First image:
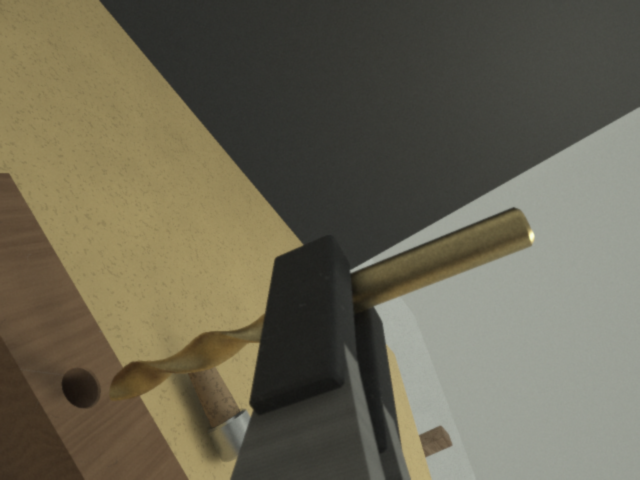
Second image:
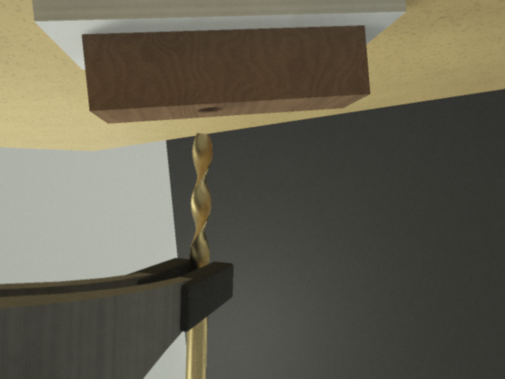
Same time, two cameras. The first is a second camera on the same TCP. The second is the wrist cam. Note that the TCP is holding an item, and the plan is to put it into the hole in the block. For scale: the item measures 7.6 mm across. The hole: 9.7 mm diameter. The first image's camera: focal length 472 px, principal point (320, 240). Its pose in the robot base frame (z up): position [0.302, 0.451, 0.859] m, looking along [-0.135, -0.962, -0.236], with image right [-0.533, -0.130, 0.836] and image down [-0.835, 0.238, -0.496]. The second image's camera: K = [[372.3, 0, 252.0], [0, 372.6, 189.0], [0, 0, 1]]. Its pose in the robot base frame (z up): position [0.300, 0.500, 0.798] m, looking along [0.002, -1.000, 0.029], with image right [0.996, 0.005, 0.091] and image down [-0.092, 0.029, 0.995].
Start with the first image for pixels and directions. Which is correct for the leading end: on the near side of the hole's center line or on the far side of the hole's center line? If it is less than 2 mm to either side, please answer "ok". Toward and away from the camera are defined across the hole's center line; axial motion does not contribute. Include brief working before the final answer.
The first image: leading end at (116, 386), hole at (81, 386)
The second image: leading end at (203, 134), hole at (211, 110)
Let g be the gap along the axis, d the offset away from the first image's camera, and s the offset downward in the first image
s ≈ 3.8 mm
In the first image it looks 5.9 mm out along the axis: 0.72 g + 0.7 d - 0.01 s = 5.9
In the second image it looks 8.5 mm out along the axis: 0.98 g + 0.19 d - 0.02 s = 8.5
Solving: g = 8.9 mm, d = -0.6 mm
Answer: ok

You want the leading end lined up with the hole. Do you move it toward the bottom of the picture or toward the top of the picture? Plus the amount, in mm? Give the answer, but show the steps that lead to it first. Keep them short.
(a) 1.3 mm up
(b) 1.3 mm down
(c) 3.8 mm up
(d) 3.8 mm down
Leading end at (116, 386), hole at (81, 386)
Gap along the axis ≈ 8.8 mm
Pushed straight in, it lands at (88, 402)
Its miss has a component of 16.8 px toward the bottom of the picture
Scale that way ≈ 4.39 px/mm
Offset = 16.8 / 4.39 = 3.8 mm
Answer: c

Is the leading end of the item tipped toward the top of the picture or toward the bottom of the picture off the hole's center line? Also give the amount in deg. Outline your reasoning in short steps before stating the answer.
Leading end at (116, 386)
50 mm back along its center line: (316, 307)
If it were straight, that would be at (302, 279)
The difference has a component of 31.6 px toward the bottom of the picture
At about 5.07 px/mm, that's 31.6 / 5.07 = 6.2 mm
Its back end leans asin(6.2 / 50) = 7° that way, so its leading end points toward the top of the picture
Answer: Up, 7 deg

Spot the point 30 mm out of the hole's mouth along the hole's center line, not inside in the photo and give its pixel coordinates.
(182, 327)

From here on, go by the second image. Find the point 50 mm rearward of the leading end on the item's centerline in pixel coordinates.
(199, 270)

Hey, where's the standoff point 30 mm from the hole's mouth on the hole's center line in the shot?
(218, 191)

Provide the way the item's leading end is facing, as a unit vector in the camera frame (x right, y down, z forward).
[0.03, -1.00, -0.01]

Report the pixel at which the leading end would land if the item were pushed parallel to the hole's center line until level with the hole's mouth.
(200, 110)
